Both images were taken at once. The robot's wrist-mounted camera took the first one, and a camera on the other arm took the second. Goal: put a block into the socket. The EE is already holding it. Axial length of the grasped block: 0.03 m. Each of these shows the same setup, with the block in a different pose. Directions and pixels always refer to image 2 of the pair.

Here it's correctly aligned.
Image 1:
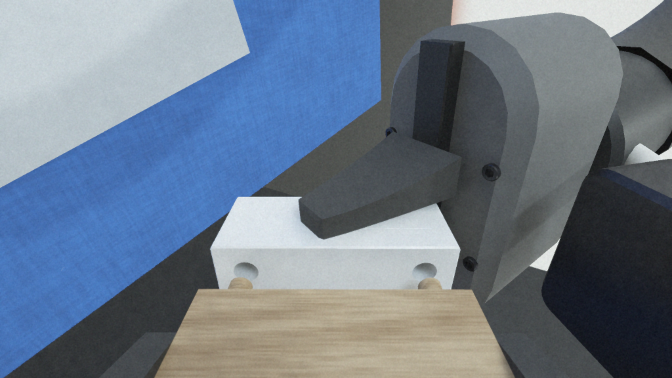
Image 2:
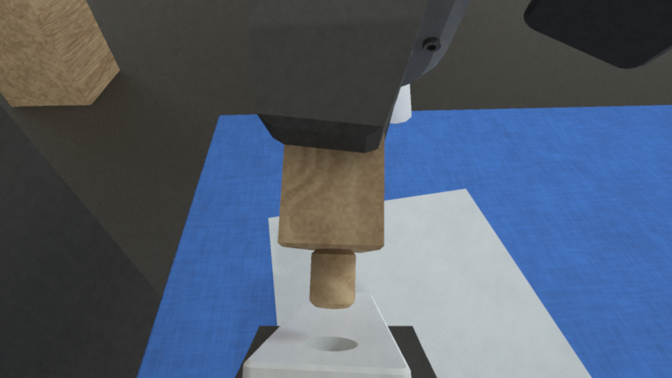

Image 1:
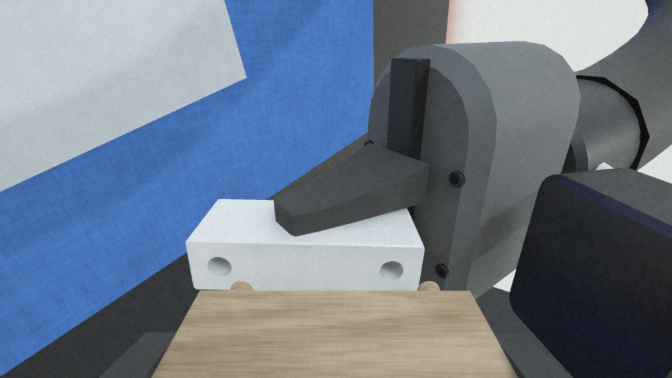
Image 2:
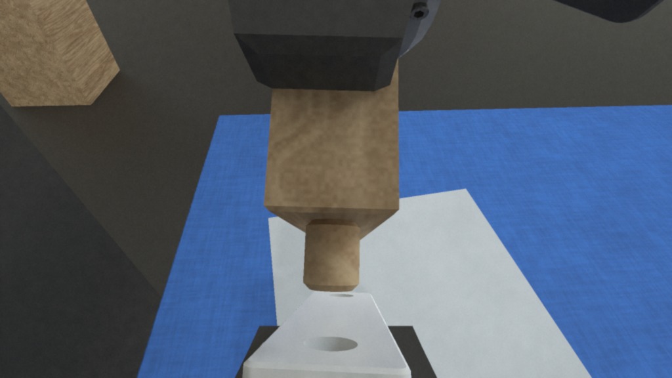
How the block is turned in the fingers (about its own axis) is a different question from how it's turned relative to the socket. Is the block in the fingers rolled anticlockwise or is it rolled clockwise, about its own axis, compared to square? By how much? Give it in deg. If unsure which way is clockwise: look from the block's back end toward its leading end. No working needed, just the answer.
0 degrees
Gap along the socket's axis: 7 mm

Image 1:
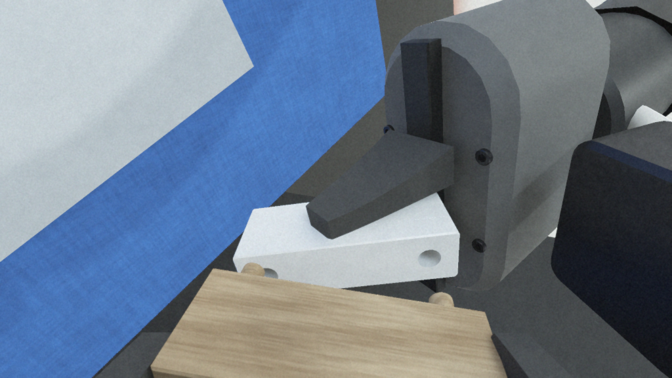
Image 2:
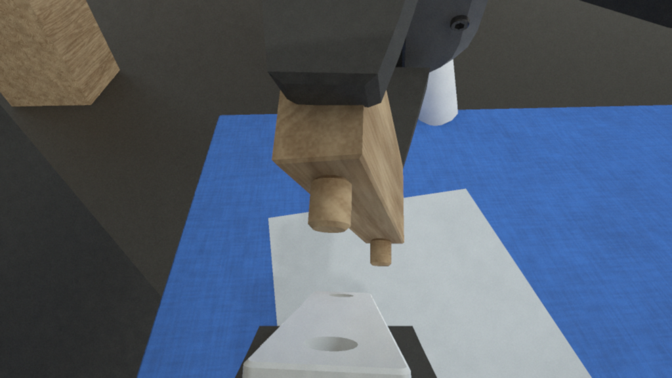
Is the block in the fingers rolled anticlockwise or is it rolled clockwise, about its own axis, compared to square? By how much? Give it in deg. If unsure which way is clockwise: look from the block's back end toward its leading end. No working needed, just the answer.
Clockwise, 5 degrees
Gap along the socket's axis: 10 mm

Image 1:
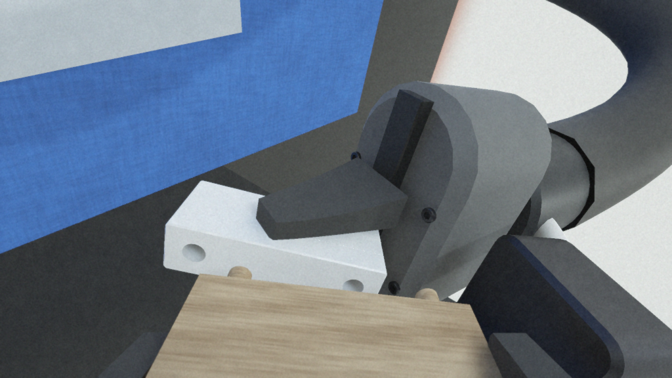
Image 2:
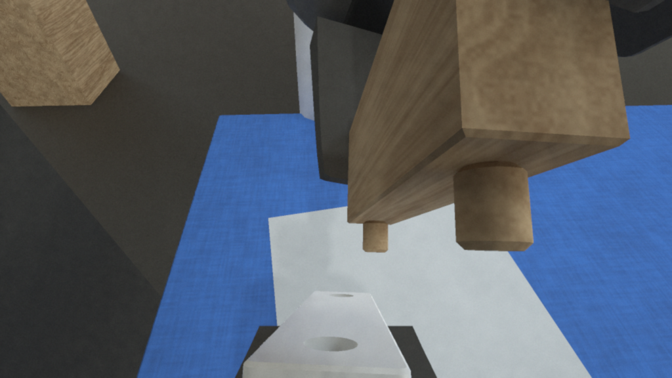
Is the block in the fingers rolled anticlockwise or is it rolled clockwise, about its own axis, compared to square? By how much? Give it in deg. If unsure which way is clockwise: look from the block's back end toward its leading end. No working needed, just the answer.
Clockwise, 9 degrees
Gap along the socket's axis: 11 mm

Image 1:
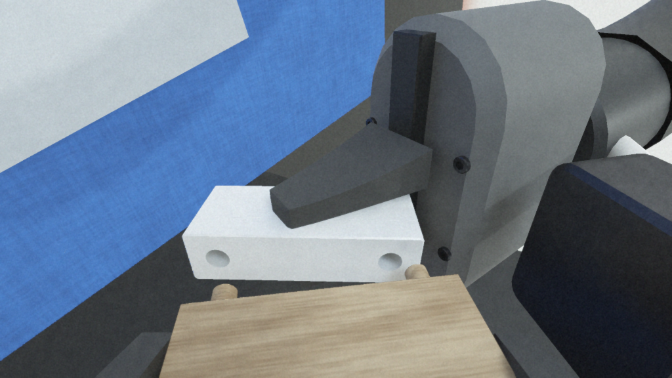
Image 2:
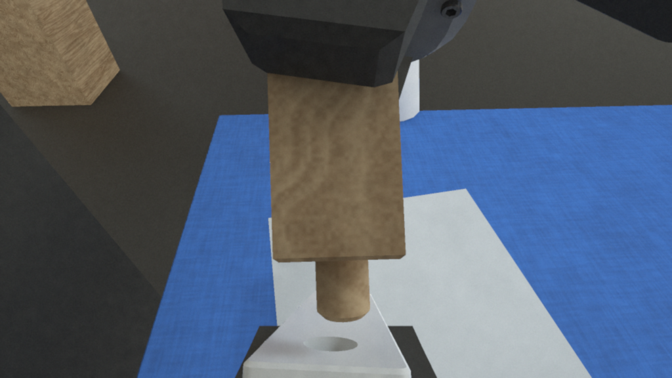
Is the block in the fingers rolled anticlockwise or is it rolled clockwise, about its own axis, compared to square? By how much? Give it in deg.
0 degrees
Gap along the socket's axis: 8 mm

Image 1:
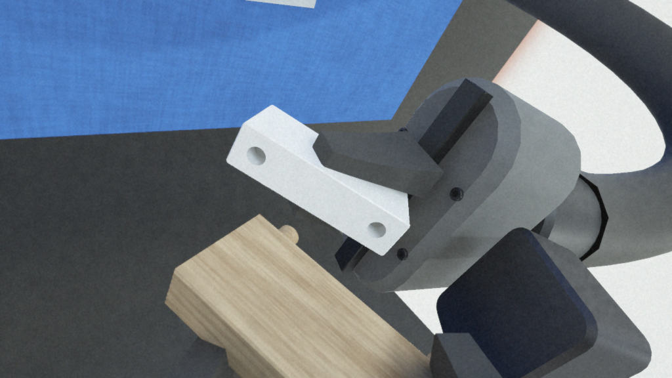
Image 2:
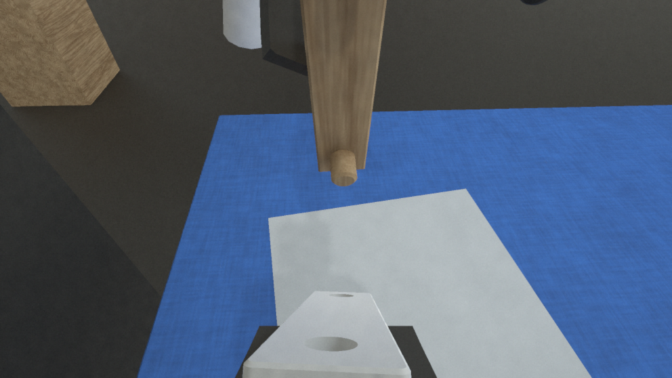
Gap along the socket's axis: 31 mm
